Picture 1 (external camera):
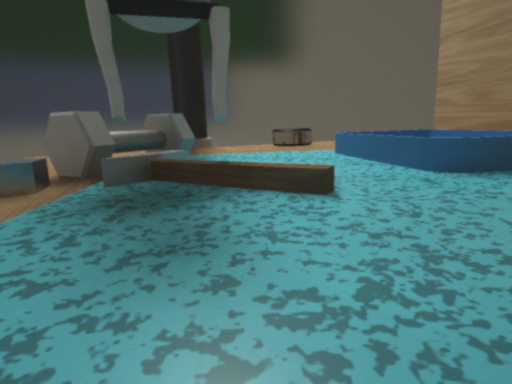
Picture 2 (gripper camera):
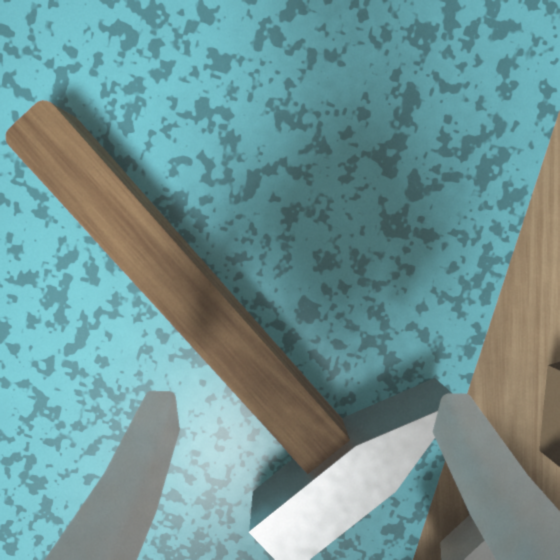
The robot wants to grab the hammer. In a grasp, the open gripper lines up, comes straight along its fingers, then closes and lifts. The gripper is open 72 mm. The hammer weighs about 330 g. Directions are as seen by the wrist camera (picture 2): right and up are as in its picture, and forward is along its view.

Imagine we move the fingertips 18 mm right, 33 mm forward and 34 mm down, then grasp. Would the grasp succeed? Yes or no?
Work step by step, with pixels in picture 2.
Open fingertips: (250, 476) and (449, 477)
Their height above the table: 24 mm
Way in: clear.
The fingers overlap it by 2 mm from their tips.
They meet a corner or a slope.
That's too steep for friction to hold.
Answer: No
